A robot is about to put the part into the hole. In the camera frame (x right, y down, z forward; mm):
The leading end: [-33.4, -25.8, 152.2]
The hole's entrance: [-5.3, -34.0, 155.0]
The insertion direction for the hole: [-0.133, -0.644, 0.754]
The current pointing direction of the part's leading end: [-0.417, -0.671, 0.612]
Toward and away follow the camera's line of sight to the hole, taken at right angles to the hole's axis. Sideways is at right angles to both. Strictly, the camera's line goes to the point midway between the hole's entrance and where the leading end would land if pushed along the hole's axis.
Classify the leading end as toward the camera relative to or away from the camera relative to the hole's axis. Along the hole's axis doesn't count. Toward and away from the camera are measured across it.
away

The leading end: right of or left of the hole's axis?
left

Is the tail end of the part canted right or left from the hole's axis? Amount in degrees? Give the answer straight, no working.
right, 17.2°

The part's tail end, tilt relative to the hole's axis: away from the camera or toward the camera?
away
